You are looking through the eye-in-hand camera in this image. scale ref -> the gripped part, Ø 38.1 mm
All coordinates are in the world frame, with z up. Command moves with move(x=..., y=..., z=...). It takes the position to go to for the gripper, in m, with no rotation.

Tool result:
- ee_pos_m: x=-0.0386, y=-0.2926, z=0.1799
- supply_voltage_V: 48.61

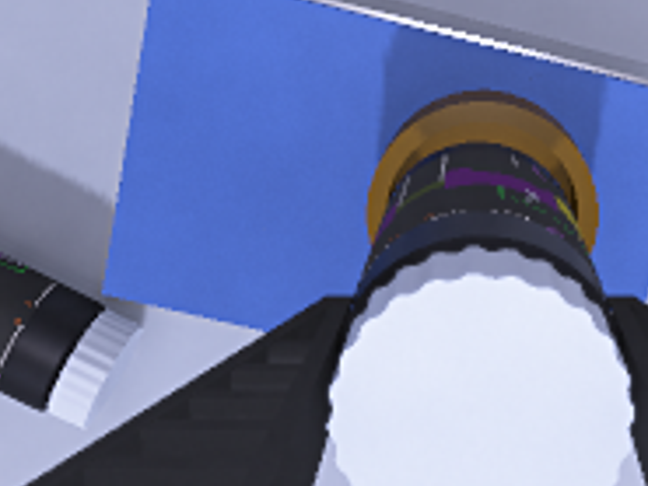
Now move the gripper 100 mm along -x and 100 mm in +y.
move(x=-0.1386, y=-0.1926, z=0.1799)
